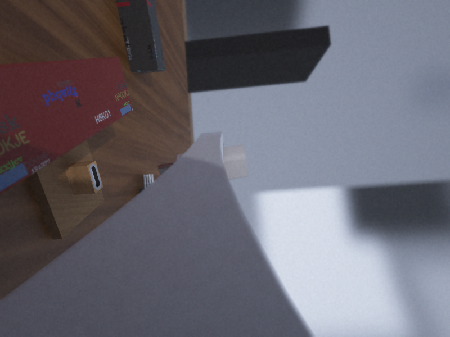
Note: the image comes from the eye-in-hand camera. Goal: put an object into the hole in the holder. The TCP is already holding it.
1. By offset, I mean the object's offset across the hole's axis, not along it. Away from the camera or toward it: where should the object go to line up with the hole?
Away from it
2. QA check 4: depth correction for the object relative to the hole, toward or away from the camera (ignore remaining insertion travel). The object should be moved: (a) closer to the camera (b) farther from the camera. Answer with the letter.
b
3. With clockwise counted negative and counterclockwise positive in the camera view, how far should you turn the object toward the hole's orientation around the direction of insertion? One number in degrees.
-18°
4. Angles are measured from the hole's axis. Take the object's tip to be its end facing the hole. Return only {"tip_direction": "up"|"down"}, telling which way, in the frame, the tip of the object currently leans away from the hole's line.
{"tip_direction": "down"}
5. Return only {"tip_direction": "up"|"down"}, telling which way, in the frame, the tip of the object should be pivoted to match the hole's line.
{"tip_direction": "up"}
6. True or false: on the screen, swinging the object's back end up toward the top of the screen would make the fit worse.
True
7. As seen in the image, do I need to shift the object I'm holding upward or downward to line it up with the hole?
upward
